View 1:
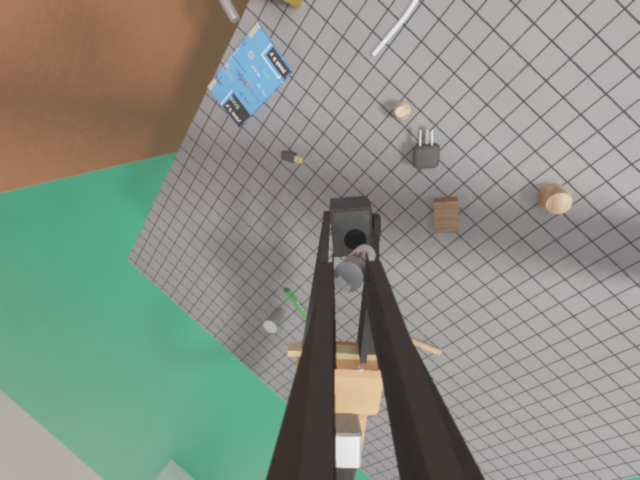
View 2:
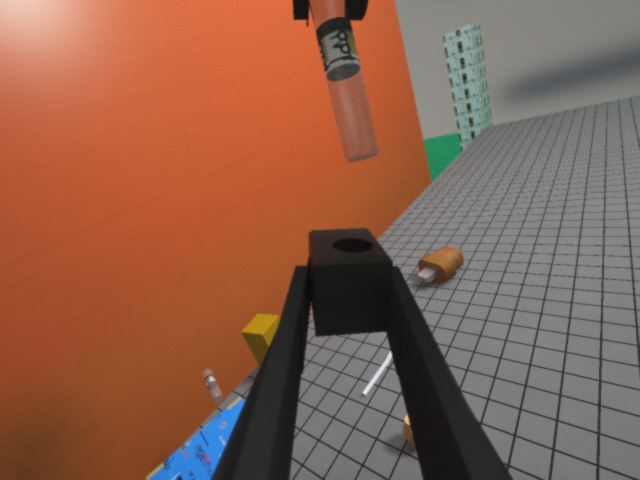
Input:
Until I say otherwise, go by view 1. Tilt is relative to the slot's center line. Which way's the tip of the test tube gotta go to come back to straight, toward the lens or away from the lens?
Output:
Toward

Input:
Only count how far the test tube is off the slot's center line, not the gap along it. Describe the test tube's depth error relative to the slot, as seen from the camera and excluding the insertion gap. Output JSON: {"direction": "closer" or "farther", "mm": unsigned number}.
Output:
{"direction": "closer", "mm": 3}

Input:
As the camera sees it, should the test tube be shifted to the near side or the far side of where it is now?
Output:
the far side

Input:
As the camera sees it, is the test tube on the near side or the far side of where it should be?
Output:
the near side

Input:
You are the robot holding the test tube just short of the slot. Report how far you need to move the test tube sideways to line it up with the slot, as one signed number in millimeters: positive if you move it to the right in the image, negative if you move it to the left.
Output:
-4 mm

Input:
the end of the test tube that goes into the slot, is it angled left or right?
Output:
right

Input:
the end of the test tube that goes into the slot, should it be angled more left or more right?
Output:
left

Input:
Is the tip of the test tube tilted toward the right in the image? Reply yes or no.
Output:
yes
